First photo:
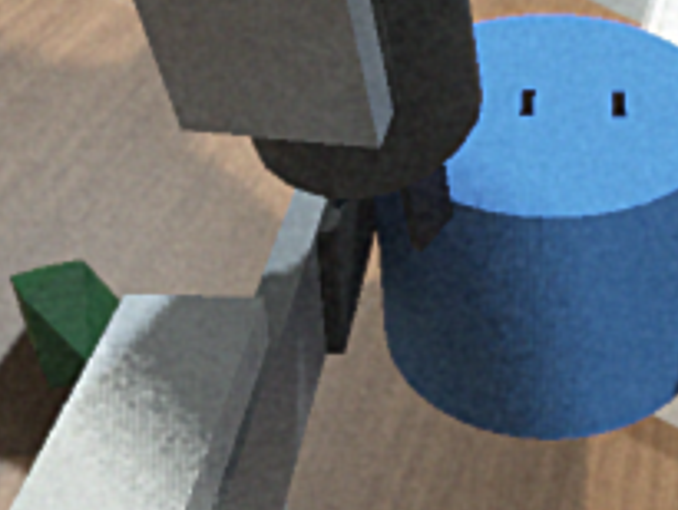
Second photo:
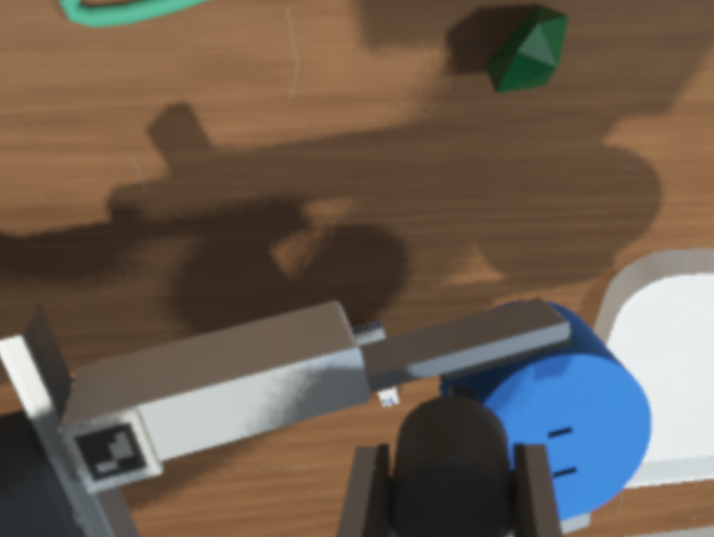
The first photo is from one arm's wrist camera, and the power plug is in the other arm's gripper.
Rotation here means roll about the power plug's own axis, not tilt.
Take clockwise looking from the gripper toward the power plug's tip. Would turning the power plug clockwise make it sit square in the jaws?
no
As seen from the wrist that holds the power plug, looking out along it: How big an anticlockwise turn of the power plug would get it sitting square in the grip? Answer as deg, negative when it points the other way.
23
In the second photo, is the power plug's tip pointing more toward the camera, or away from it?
away
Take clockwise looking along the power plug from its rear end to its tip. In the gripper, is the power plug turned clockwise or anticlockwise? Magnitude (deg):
clockwise, 23°
